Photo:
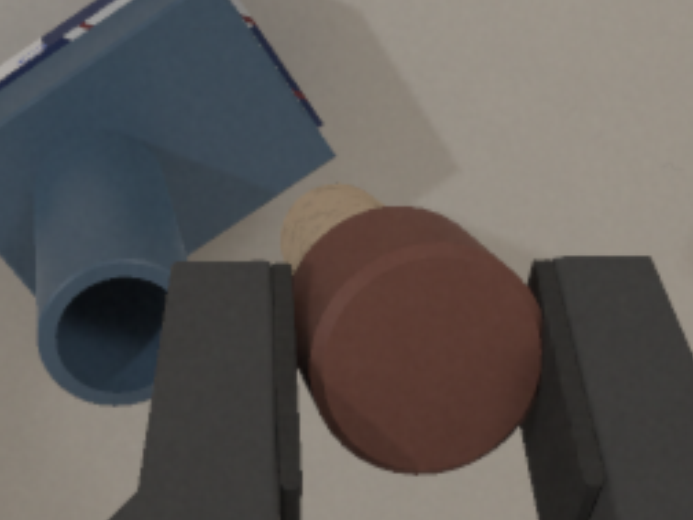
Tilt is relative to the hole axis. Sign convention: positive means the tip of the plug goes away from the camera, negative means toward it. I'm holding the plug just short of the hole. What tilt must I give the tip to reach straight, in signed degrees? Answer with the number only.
-9

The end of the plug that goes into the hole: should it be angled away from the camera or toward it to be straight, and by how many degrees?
Toward the camera, 9°

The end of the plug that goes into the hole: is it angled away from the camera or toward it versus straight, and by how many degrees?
Away from the camera, 9°

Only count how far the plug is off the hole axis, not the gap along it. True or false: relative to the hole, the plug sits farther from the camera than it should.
False

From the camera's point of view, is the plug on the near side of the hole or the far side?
The near side.

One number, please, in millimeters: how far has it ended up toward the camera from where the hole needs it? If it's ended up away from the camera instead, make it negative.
+5.4 mm

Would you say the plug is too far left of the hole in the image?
No
